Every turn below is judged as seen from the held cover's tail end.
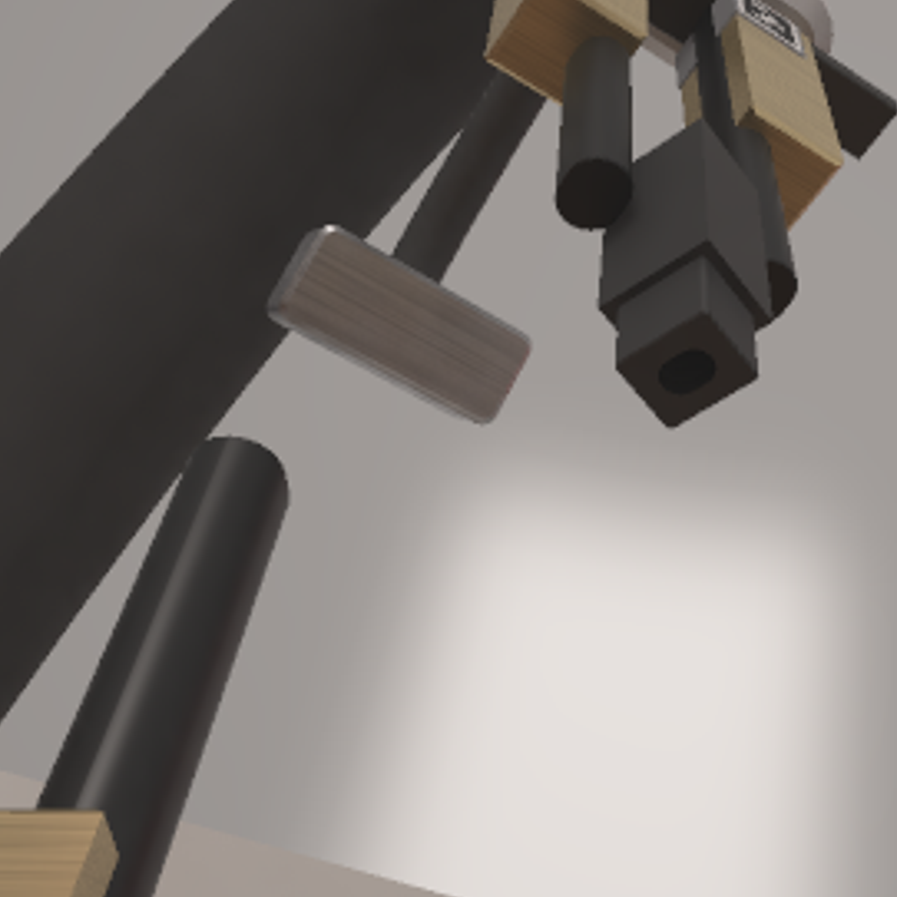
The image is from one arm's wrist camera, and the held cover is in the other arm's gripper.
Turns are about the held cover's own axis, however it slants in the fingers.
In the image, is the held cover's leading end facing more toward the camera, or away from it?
toward

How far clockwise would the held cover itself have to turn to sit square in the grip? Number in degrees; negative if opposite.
20
